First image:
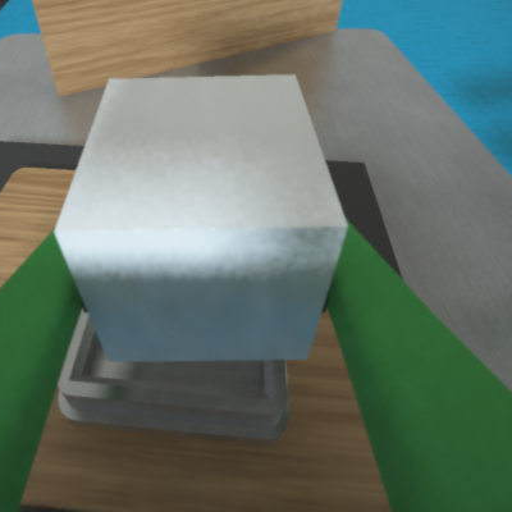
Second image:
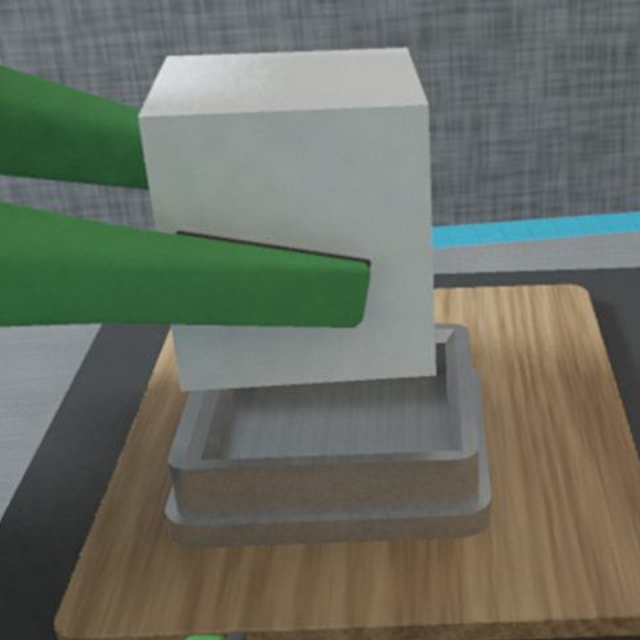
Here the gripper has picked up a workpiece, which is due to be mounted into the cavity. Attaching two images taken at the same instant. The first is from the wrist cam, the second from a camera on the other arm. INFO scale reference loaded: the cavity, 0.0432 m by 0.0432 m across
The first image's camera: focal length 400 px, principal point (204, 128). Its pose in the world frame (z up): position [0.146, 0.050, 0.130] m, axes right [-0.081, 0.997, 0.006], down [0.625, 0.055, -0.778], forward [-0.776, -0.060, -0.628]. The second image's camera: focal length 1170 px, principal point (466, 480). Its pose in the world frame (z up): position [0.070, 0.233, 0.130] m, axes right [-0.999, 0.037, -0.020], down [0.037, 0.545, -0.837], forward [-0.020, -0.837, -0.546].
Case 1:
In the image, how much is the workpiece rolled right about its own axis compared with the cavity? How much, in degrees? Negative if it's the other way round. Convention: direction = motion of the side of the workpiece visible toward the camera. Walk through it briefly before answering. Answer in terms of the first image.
Across its bottom, its midline runs from (124, 272) to (290, 270)
Matched to the cavity, that would run from (125, 266) to (291, 276)
So it's rolled about 5° right
=> 5
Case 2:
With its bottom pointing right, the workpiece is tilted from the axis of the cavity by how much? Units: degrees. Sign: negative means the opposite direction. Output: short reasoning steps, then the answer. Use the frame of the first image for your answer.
Bottom at (206, 271)
30 mm back along its center line: (203, 185)
If it were straight, that would be at (208, 186)
The difference has a component of 5.0 px left
At about 5.07 px/mm, that's 5.0 / 5.07 = 1.0 mm
Its tail end leans asin(1.0 / 30) = 2° that way, so its bottom points right
=> 2
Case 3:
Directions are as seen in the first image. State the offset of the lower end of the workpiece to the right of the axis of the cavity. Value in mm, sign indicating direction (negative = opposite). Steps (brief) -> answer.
Bottom at (206, 271), cavity at (182, 292)
Gap along the axis ≈ 14.9 mm
Pushed straight in, it lands at (206, 302)
Its miss has a component of 23.3 px right
Scale that way ≈ 3.71 px/mm
Offset = 23.3 / 3.71 = 6.3 mm
=> 6.3
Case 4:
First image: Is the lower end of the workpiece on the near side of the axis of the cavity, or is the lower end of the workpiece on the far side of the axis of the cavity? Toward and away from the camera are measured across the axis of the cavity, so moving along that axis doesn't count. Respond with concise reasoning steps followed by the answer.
The first image: bottom at (206, 271), cavity at (182, 292)
The second image: bottom at (309, 331), cavity at (331, 388)
Let g be the gap along the axis, d the offset away from the first image's camera, and s the offset to the right in the first image
s ≈ 6.3 mm
In the first image it looks 4.2 mm out along the axis: 0.48 g + 0.87 d - 0.05 s = 4.2
In the second image it looks 10.2 mm out along the axis: 0.88 g + 0.01 d - 0.47 s = 10.2
Solving: g = 15.0 mm, d = -3.1 mm
=> Near side
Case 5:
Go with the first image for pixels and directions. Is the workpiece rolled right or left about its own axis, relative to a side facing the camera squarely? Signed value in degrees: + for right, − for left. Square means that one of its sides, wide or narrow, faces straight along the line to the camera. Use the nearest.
-2
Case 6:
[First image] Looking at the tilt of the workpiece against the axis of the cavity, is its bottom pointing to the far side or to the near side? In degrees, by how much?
Near side, 1°
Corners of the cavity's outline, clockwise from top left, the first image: (123, 222), (260, 232), (265, 389), (79, 372)
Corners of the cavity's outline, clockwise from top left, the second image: (230, 340), (445, 333), (450, 444), (197, 453)
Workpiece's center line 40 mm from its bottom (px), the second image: (288, 96)
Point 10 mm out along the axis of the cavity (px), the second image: (327, 340)
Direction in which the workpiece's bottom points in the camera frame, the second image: [0.01, 0.86, 0.52]
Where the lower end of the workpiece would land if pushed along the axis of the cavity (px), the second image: (316, 406)
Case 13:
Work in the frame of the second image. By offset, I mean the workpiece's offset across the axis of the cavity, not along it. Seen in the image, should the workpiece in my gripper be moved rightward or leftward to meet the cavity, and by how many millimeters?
Rightward, 3.0 mm
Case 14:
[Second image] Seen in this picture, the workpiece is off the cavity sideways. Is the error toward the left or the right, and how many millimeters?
Toward the left, 3.0 mm
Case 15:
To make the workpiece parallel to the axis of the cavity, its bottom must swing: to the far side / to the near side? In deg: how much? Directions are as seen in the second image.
Far side, 2°
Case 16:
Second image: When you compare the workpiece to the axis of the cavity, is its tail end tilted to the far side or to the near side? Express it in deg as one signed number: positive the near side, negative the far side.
-2
